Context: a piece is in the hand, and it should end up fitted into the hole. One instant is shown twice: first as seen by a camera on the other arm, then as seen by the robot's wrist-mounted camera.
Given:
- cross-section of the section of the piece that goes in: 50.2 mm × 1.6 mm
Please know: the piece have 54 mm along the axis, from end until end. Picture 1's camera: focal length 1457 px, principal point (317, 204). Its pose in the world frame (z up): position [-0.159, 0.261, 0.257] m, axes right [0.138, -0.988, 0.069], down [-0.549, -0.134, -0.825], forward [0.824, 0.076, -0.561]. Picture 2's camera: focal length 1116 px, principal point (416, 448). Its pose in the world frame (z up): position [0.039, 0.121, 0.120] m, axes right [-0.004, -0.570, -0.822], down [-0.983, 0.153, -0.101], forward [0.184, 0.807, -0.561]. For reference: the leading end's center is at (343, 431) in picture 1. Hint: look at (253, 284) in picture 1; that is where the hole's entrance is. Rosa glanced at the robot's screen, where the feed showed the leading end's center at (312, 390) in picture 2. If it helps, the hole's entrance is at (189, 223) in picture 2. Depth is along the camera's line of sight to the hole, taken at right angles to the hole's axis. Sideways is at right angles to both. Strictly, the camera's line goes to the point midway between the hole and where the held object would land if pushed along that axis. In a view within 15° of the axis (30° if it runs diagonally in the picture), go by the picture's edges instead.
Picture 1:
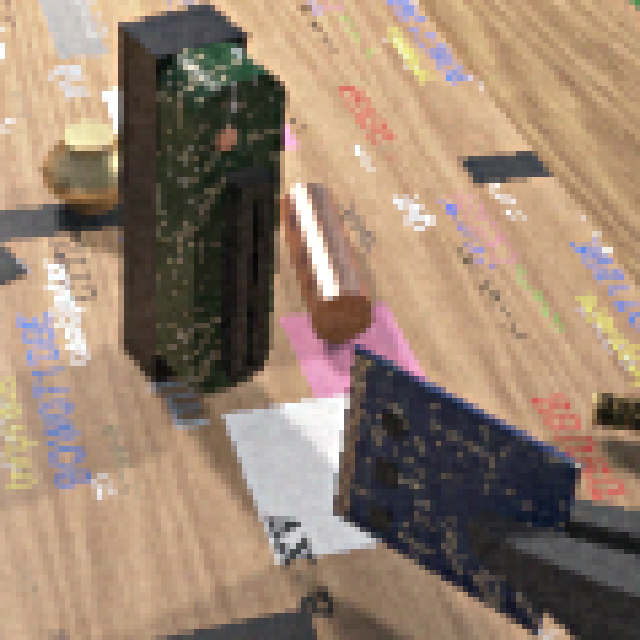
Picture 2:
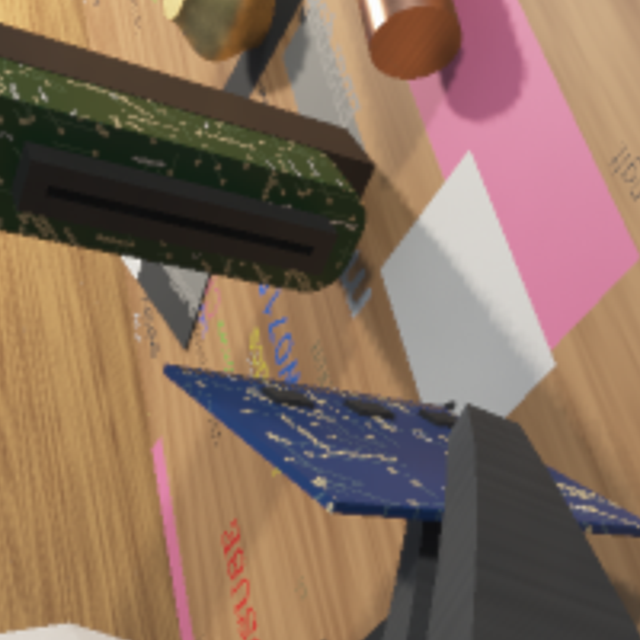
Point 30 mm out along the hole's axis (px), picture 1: (324, 355)
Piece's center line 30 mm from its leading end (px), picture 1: (458, 497)
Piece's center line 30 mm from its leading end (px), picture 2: (408, 453)
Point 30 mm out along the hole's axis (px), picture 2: (235, 313)
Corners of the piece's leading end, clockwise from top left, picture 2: (167, 363), (437, 404), (434, 413), (165, 373)
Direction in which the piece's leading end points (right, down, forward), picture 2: [-0.52, -0.33, 0.79]
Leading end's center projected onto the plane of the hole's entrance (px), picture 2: (235, 252)
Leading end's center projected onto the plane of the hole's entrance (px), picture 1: (238, 323)
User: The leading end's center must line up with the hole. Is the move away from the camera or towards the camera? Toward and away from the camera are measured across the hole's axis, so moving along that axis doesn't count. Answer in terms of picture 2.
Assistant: Towards
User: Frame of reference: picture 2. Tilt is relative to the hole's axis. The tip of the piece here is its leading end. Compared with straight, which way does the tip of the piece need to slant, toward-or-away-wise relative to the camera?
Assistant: Toward the camera
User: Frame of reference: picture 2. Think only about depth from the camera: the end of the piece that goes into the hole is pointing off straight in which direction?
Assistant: Away from the camera
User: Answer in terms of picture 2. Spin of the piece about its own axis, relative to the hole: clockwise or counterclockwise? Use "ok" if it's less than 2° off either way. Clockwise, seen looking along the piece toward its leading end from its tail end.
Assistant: ok
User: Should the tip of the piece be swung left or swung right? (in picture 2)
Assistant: It should be swung right.
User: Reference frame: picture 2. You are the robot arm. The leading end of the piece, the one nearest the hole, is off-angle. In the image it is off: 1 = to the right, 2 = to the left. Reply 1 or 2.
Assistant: 2
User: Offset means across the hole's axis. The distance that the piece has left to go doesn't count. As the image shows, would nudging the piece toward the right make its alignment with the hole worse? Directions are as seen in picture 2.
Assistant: Yes
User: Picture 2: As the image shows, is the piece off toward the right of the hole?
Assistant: Yes
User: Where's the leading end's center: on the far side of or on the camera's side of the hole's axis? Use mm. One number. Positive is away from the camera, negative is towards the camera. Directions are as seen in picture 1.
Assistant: 6
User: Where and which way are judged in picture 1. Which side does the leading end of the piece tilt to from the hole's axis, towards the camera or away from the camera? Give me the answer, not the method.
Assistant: Towards
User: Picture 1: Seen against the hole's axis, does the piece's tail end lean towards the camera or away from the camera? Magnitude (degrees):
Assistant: Away, 12°
